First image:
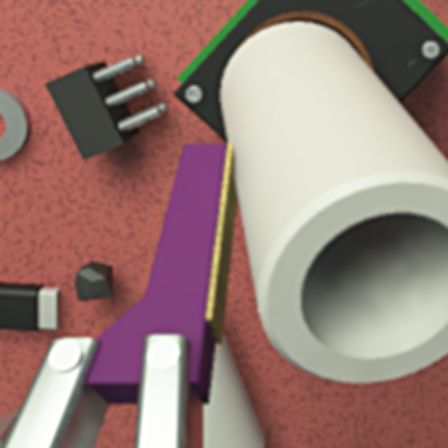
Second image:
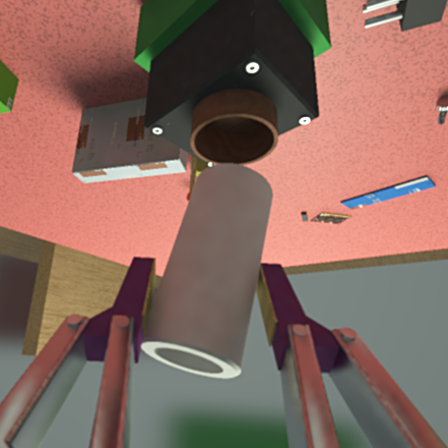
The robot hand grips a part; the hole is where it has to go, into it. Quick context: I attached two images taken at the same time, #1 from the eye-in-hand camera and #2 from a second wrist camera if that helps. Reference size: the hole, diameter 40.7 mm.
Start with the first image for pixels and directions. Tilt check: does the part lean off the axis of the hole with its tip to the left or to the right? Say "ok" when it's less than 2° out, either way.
left
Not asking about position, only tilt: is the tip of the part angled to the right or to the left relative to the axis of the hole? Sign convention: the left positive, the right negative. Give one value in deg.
+13
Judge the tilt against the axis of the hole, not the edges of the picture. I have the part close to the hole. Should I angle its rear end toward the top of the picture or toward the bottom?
Top
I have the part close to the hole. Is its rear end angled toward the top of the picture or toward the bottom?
Bottom
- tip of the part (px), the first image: (295, 93)
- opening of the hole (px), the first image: (301, 85)
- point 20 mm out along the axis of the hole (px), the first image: (297, 95)
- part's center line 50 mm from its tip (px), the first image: (337, 183)
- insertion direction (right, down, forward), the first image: [0.01, -0.15, 0.99]
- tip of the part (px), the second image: (233, 192)
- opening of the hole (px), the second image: (233, 143)
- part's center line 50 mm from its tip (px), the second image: (209, 282)
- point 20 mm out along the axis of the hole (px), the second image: (233, 178)
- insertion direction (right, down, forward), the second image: [0.05, -0.95, 0.31]
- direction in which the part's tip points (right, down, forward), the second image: [0.27, -0.82, 0.51]
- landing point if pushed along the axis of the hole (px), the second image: (233, 145)
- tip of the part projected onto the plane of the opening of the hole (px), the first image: (301, 80)
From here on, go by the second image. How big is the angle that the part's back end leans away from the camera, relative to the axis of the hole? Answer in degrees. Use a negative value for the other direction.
-15
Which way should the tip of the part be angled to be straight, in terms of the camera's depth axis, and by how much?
Toward the camera, 15°
